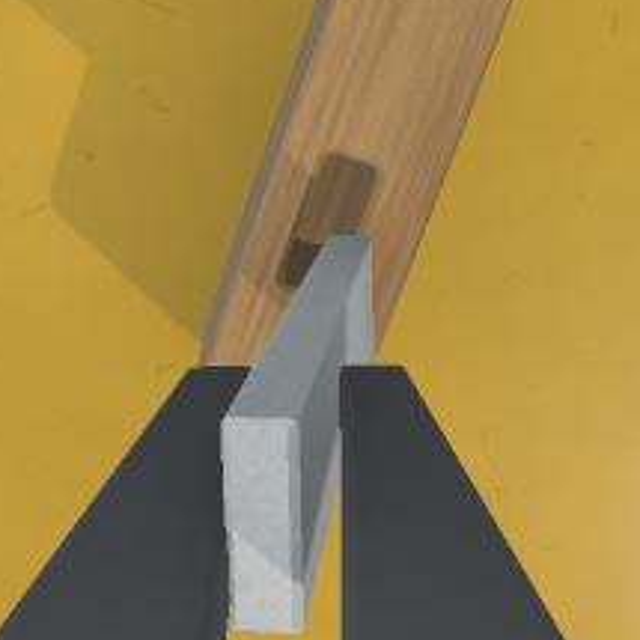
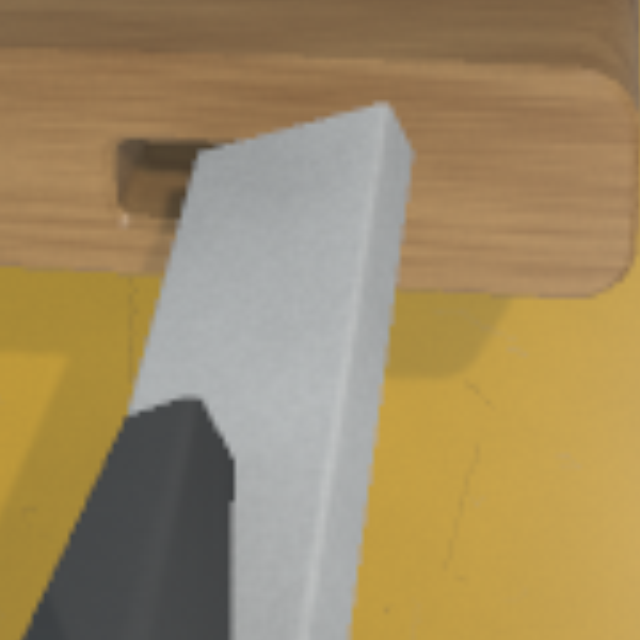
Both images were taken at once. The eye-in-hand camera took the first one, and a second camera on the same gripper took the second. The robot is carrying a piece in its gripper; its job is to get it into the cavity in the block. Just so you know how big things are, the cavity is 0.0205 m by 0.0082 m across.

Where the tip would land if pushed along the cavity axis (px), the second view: (309, 134)
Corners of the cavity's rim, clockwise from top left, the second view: (109, 143), (332, 152), (335, 232), (116, 220)
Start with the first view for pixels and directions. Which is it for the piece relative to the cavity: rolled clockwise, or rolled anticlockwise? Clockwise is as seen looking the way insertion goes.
Anticlockwise
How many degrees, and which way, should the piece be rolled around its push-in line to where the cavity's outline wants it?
21° clockwise.
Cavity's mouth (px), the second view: (222, 187)
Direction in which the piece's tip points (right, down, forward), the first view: [0.13, -0.18, 0.97]
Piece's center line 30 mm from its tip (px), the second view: (253, 400)
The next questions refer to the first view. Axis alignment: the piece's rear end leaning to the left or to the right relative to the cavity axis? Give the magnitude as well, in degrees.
Left, 9°
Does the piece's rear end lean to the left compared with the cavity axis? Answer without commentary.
Yes
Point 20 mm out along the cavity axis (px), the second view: (178, 308)
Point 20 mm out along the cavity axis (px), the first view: (338, 270)
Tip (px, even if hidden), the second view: (304, 149)
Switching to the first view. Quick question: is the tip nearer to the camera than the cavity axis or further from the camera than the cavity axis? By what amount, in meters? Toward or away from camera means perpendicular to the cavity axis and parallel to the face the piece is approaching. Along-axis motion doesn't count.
Further, 0.0101 m
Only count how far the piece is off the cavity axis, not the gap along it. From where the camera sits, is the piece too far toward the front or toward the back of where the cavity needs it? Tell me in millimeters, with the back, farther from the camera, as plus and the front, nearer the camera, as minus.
+10.1 mm
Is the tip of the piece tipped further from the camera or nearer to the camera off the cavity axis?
Further
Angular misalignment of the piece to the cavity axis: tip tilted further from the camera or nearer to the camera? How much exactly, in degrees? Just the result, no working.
Further, 5°
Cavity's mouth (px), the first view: (330, 227)
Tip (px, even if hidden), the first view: (350, 298)
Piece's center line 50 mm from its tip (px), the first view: (297, 438)
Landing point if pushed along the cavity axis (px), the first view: (349, 292)
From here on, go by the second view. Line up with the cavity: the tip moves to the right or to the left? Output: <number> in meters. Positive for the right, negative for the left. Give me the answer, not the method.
-0.0059
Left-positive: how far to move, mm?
5.9 mm
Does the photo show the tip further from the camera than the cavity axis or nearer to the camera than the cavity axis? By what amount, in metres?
Nearer, 0.0082 m
